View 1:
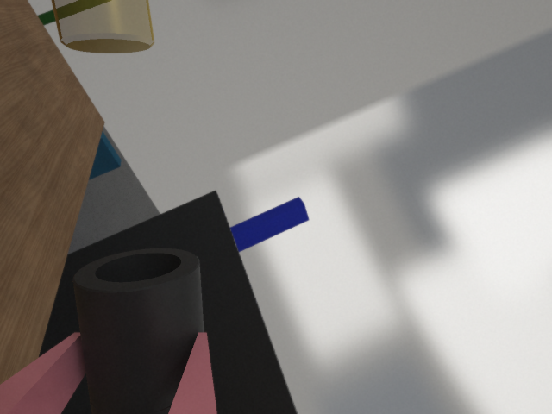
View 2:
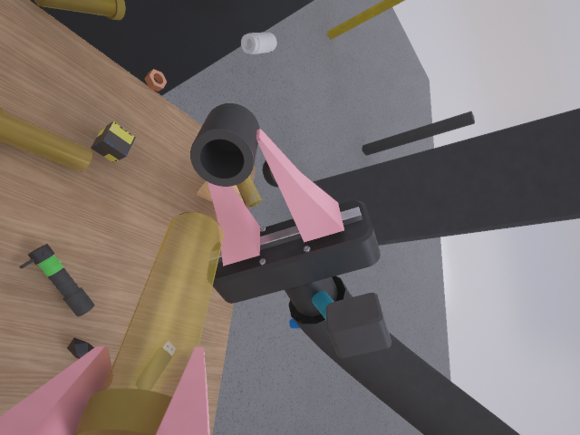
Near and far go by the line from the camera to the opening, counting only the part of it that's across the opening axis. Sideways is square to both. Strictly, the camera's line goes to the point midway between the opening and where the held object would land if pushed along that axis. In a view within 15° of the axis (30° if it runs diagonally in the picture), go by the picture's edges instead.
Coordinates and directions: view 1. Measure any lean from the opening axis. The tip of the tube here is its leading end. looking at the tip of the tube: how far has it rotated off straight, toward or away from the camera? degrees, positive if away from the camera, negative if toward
+3°

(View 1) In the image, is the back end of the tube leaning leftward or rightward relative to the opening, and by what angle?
Leftward, 4°

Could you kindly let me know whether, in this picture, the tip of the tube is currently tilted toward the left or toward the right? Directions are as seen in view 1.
The tip is tilted toward the right.

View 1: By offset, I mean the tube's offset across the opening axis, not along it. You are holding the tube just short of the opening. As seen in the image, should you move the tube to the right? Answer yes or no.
Yes

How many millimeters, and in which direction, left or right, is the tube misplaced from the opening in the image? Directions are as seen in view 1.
1.8 mm, left
